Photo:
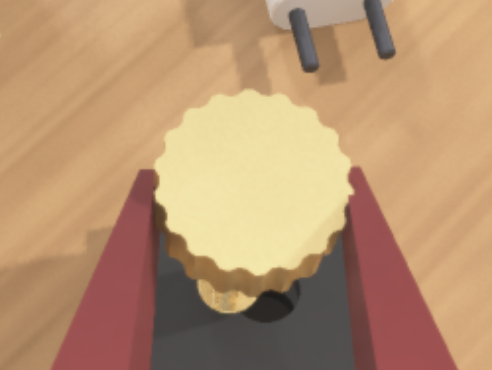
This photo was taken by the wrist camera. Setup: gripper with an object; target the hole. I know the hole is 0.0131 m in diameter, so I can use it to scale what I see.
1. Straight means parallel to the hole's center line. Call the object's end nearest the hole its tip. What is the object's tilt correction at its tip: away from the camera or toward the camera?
The tip needs 3° toward the camera.
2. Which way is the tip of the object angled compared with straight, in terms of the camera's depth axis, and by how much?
Away from the camera, 3°
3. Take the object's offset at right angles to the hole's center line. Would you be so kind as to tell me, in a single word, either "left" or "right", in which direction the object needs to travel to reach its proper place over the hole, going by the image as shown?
right
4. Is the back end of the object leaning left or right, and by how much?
Right, 4°
